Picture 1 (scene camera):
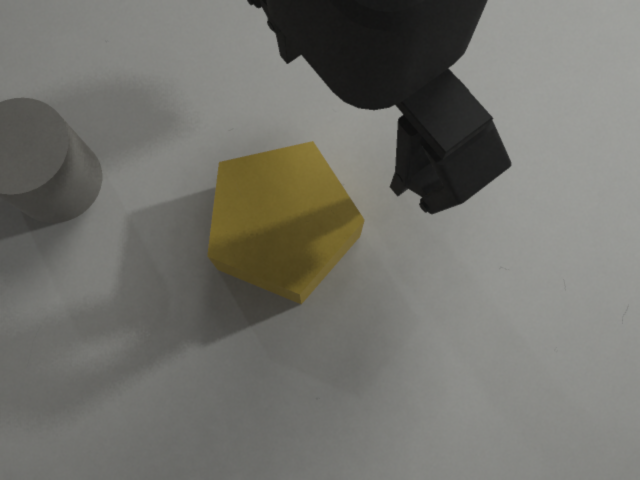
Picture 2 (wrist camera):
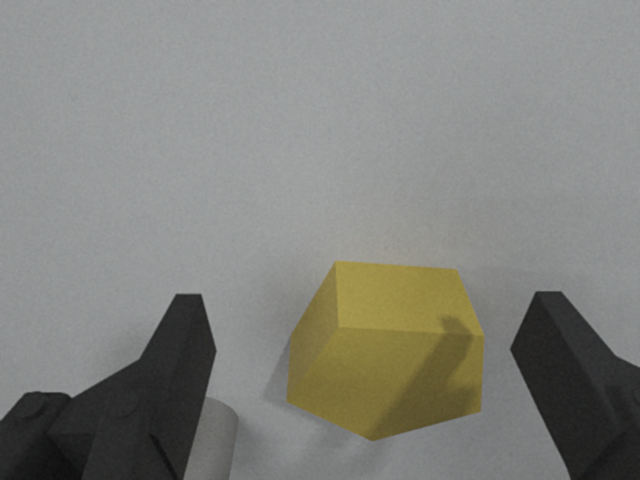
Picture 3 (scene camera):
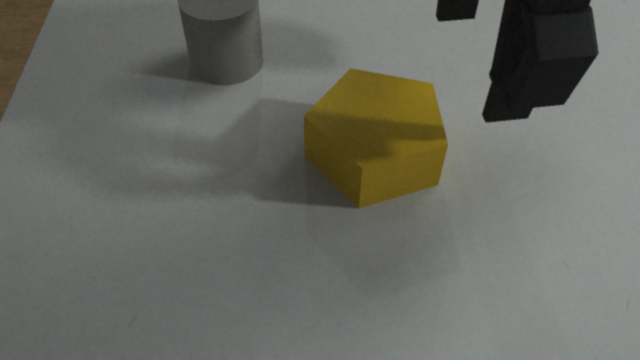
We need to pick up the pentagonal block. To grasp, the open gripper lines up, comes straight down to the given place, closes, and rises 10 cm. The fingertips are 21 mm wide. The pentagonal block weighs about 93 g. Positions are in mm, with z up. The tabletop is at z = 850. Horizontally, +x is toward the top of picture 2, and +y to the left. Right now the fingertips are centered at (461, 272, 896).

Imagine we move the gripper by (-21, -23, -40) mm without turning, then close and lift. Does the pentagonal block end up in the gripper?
Yes.

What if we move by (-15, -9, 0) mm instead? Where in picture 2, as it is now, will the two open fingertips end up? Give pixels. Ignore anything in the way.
(253, 364) and (536, 362)

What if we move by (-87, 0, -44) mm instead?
(263, 376) and (423, 375)

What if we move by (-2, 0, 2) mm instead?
(209, 334) and (522, 332)

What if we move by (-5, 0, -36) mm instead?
(237, 245) and (469, 243)

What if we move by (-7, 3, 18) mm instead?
(184, 411) and (533, 409)

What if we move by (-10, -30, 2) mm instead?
(336, 357) and (634, 355)

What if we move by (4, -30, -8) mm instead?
(335, 286) and (634, 284)
